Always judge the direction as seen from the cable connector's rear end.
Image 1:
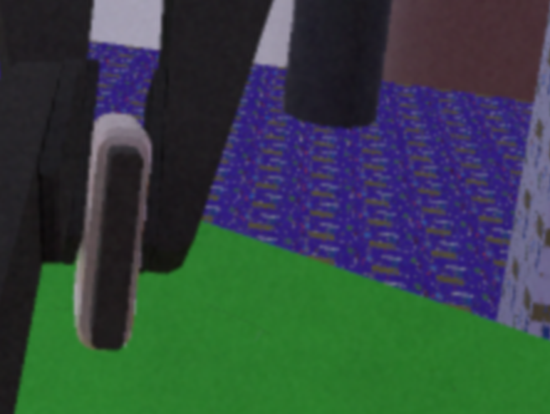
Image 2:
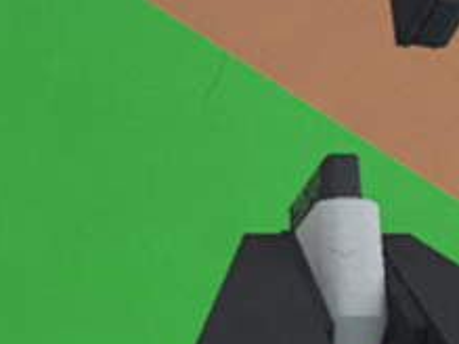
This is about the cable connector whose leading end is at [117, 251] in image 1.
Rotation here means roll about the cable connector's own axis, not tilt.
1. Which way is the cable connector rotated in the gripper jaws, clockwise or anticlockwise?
Clockwise
